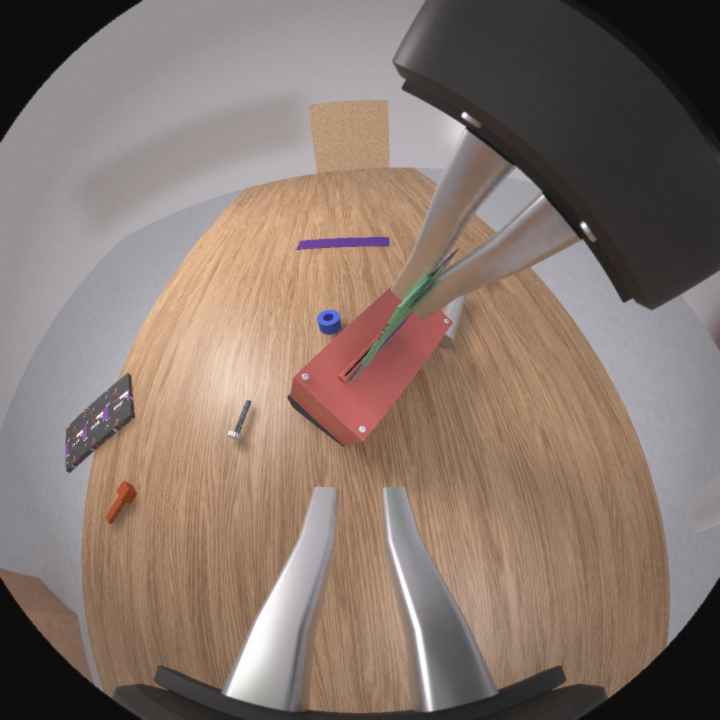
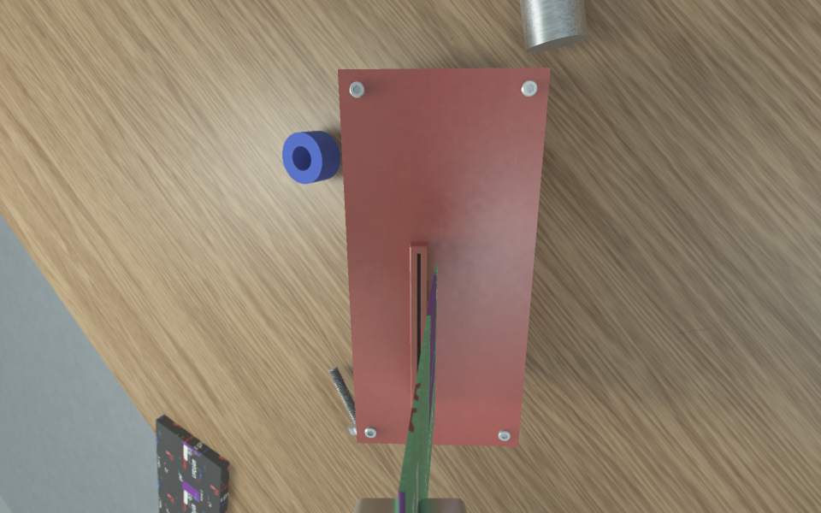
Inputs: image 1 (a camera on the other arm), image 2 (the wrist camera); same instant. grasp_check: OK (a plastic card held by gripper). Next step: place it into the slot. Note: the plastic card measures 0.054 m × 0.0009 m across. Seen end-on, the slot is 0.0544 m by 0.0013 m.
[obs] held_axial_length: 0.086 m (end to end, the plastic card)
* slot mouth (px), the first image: (370, 349)
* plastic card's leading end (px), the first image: (374, 356)
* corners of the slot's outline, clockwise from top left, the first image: (390, 326), (392, 327), (346, 375), (345, 374)
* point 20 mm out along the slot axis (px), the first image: (380, 336)
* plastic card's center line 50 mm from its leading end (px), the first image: (402, 317)
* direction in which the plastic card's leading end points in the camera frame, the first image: [-0.24, 0.38, 0.89]
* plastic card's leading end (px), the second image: (434, 344)
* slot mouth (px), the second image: (418, 332)
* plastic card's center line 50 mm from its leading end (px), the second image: (422, 456)
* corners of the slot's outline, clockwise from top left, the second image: (416, 256), (420, 256), (420, 400), (416, 400)
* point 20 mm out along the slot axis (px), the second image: (417, 365)
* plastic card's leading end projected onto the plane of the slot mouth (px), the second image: (434, 341)
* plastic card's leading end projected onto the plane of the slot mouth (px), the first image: (373, 357)

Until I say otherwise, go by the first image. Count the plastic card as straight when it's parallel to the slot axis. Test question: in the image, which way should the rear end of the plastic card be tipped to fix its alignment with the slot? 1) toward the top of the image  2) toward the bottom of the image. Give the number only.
2

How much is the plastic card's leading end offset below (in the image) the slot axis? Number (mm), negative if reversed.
5.9

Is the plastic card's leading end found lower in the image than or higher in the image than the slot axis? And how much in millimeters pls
lower, 5.9 mm

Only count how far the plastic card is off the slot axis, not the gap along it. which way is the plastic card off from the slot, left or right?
right

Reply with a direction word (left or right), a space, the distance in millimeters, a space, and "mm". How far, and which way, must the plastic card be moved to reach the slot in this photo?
left 2.0 mm

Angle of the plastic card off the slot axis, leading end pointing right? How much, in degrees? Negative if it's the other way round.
3

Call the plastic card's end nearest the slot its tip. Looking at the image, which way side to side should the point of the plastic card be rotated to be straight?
Left

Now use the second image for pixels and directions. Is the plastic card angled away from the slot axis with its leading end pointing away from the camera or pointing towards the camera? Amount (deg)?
0 deg
